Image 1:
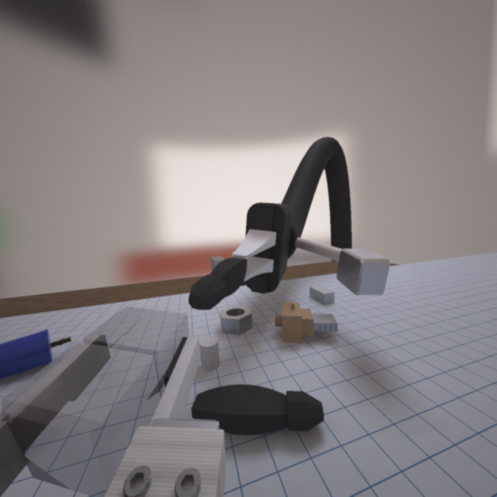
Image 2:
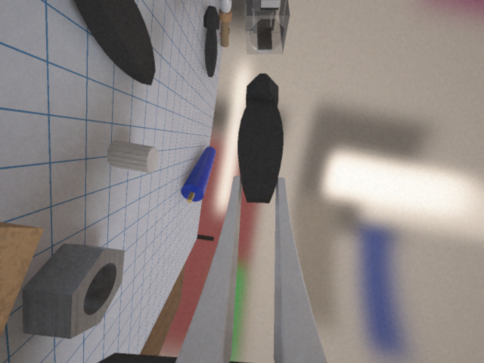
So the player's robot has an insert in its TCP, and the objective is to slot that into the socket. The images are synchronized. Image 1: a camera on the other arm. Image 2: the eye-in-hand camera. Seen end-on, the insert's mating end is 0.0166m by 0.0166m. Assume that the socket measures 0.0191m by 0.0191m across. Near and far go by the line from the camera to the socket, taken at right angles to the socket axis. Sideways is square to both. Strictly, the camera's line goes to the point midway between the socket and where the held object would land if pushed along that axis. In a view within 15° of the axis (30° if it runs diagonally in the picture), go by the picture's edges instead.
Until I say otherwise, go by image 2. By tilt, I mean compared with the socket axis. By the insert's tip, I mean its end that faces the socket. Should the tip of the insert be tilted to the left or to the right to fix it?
The tip should be tilted to the left.
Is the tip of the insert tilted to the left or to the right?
The tip is tilted to the right.
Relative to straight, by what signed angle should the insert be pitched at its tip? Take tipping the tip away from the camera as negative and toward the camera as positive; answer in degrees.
+9°
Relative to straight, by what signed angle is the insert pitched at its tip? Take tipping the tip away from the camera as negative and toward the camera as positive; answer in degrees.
-9°
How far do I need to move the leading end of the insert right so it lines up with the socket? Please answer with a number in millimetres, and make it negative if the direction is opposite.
3.6
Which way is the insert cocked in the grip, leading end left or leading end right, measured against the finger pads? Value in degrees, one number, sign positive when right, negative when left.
0
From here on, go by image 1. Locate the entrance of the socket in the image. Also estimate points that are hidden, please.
(159, 337)
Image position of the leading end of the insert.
(195, 302)
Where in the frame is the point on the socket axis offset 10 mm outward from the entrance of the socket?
(174, 320)
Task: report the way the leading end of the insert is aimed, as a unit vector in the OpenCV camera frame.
[-0.33, 0.19, -0.93]
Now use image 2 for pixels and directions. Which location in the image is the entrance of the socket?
(266, 36)
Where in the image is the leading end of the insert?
(262, 79)
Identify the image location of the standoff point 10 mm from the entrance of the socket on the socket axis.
(267, 50)
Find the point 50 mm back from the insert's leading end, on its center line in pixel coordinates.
(259, 157)
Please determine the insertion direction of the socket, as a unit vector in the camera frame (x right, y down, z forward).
[-0.04, -0.97, 0.25]
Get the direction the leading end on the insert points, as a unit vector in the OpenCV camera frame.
[0.05, -0.92, 0.40]
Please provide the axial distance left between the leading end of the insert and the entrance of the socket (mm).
30.0 mm
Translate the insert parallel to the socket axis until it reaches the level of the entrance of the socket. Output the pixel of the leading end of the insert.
(260, 37)
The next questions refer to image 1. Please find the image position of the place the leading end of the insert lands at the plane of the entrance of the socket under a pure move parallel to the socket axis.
(160, 345)
